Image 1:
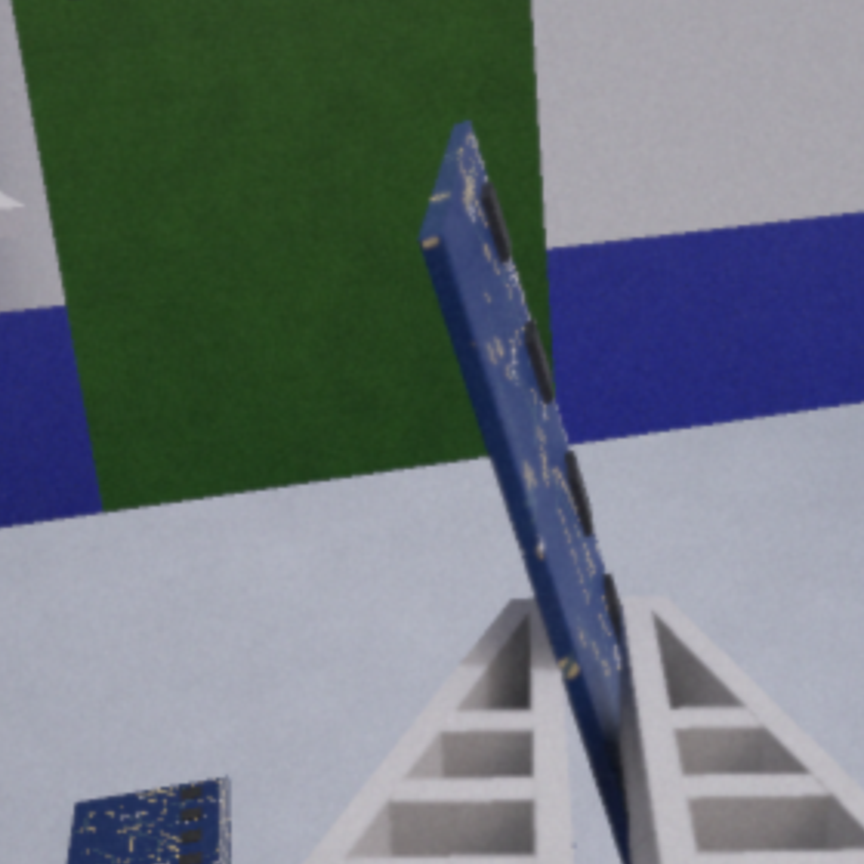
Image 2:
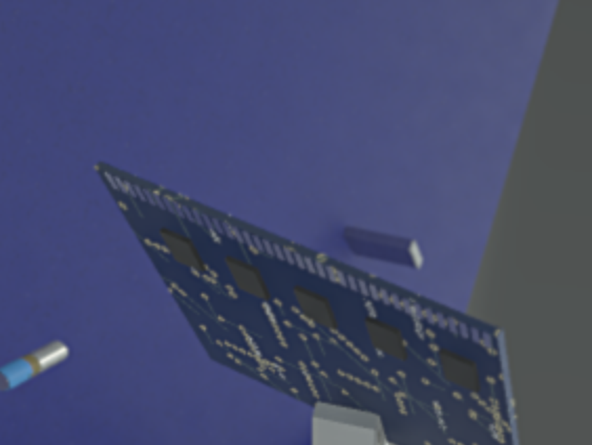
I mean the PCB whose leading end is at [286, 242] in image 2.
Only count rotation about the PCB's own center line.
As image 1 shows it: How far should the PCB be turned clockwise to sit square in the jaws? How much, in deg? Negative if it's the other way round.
16
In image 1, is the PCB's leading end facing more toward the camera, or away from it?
away
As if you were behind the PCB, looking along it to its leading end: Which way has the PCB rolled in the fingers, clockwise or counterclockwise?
counterclockwise
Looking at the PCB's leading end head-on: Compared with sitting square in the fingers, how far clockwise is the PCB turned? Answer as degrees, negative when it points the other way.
16
